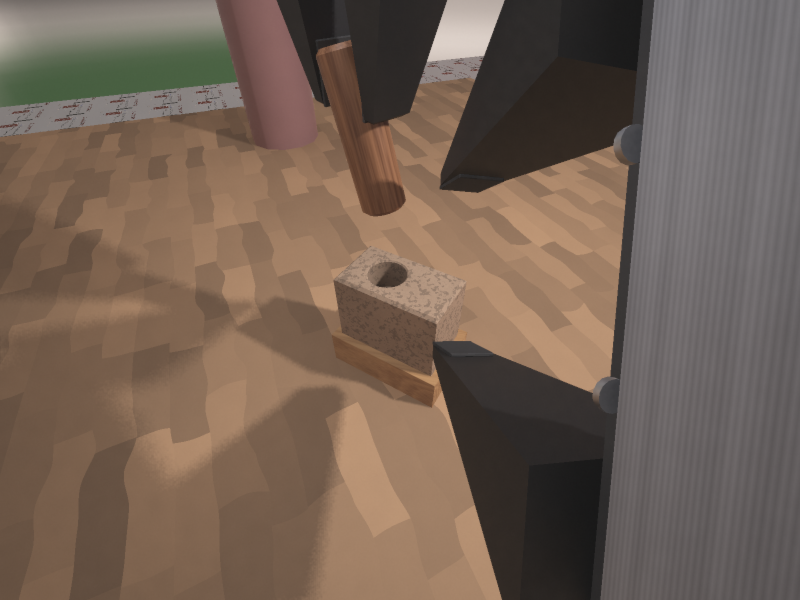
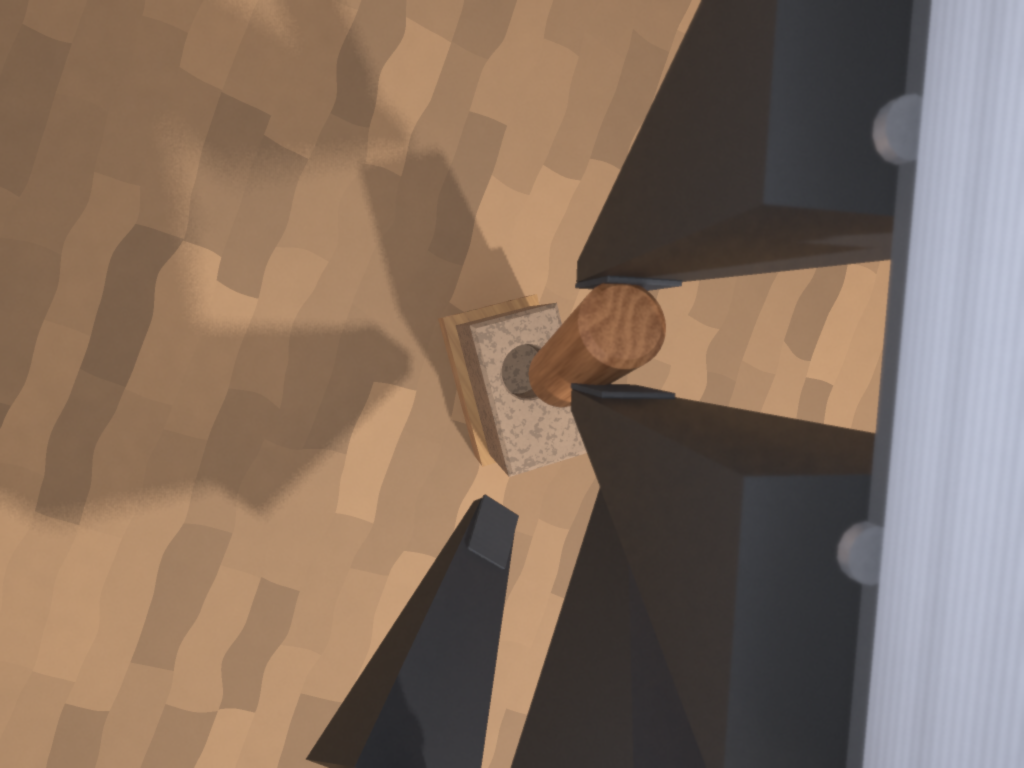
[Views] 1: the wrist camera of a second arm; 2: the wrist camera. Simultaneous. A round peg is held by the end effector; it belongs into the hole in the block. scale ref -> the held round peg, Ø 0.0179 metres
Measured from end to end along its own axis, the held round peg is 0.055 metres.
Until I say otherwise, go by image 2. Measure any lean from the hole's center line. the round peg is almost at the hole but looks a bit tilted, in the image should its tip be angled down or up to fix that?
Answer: its tip should be angled up.

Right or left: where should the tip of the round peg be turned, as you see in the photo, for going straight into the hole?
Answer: left

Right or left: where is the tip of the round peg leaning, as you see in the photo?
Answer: right

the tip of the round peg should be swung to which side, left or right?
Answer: left

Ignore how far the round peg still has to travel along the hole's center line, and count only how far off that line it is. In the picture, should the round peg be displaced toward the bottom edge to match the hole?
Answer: Yes
